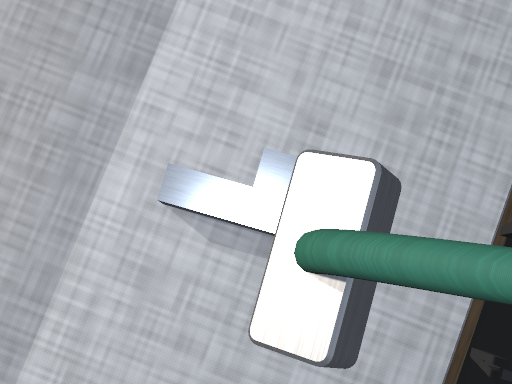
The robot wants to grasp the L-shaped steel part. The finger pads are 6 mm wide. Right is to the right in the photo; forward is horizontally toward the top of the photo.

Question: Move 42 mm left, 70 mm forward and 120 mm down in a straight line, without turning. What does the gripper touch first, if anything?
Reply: Nothing
